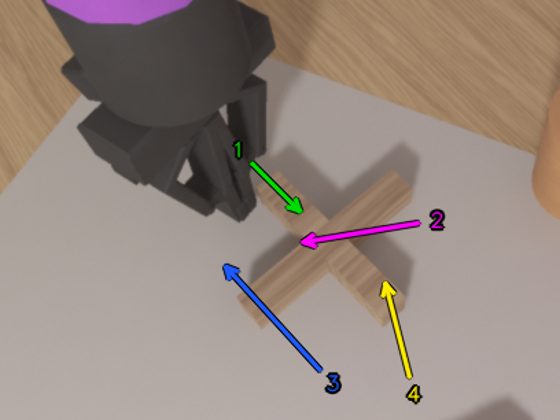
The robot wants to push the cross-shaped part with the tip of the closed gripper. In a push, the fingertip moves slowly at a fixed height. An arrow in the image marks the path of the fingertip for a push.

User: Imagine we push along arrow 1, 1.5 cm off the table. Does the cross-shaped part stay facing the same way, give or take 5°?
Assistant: Yes.
